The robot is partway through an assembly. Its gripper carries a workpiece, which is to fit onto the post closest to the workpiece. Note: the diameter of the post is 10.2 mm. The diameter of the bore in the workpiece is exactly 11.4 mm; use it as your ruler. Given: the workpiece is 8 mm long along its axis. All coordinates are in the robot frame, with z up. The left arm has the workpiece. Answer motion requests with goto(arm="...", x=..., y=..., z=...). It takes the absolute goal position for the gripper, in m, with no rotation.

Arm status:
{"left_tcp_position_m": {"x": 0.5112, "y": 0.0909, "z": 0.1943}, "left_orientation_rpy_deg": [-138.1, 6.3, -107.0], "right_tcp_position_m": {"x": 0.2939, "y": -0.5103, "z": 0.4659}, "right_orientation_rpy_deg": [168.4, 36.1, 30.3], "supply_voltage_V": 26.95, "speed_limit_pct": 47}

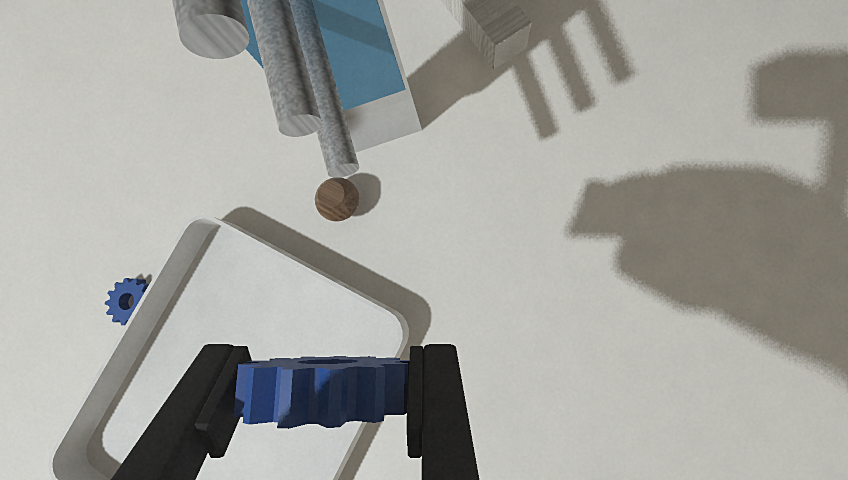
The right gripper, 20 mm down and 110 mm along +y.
goto(arm="right", x=0.2939, y=-0.4003, z=0.4459)
